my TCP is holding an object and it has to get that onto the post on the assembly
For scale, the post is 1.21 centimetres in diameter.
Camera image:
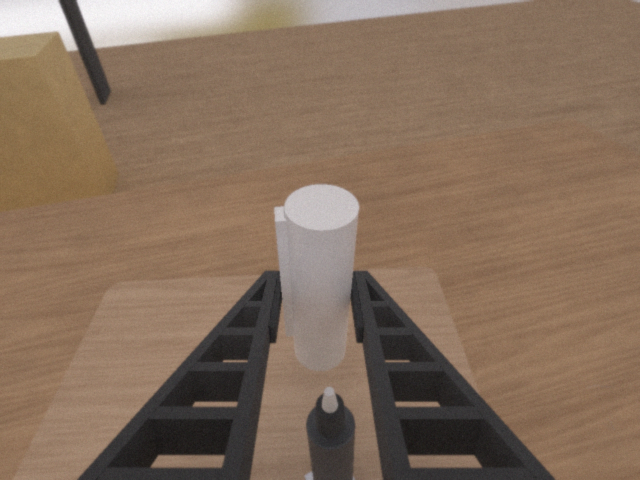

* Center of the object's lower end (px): [320, 348]
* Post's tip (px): [329, 391]
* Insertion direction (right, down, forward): [0.04, 0.75, 0.66]
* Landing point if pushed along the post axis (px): [322, 389]

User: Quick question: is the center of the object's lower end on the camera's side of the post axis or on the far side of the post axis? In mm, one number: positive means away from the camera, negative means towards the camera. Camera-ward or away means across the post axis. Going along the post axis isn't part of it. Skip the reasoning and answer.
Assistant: 1

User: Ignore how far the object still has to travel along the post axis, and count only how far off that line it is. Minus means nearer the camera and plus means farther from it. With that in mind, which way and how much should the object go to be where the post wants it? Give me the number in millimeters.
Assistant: -1 mm

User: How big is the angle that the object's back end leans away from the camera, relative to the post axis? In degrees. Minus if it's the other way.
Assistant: -2.9

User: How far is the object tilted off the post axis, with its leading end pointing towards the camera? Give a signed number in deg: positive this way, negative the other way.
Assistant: -2.9

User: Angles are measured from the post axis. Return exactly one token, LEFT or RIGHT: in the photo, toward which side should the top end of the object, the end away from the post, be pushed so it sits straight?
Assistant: LEFT

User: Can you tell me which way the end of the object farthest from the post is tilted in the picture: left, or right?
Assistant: Right

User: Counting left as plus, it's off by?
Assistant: 2 mm

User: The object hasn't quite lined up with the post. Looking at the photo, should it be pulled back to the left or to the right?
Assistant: It should be pulled back to the right.
